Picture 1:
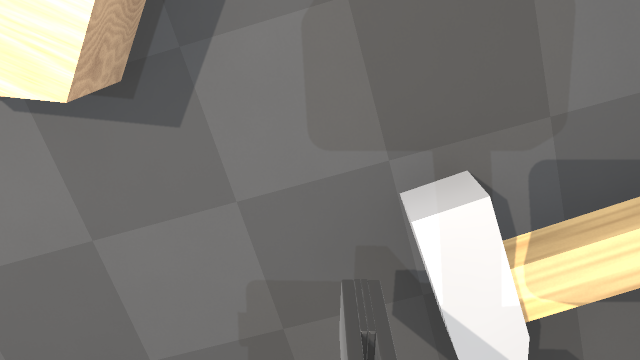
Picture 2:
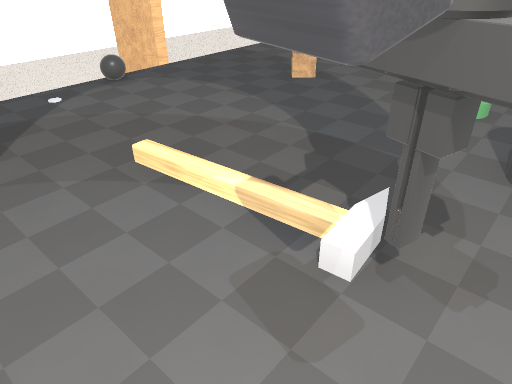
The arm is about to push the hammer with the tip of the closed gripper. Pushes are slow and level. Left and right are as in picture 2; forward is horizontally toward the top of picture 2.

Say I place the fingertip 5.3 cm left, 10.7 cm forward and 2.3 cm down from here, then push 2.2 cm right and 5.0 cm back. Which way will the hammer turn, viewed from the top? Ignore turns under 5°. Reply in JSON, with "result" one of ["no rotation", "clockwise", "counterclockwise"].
{"result": "counterclockwise"}
